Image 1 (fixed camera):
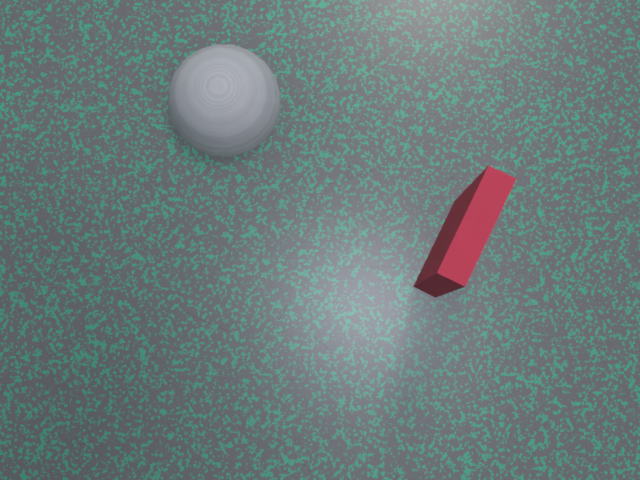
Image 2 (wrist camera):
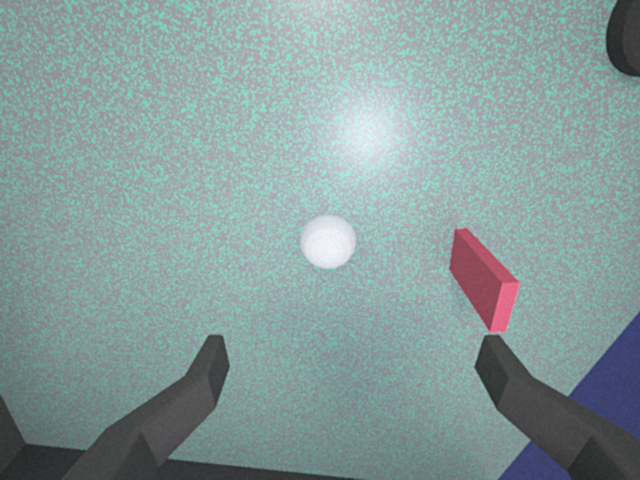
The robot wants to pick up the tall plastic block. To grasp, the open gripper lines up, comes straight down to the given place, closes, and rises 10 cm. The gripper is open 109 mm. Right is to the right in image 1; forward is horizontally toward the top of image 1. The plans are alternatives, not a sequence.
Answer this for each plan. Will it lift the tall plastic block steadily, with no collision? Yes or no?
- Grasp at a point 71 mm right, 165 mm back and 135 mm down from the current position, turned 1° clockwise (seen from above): No
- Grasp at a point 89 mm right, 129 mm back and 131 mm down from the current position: Yes
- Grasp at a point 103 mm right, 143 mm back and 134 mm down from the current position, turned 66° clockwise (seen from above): No
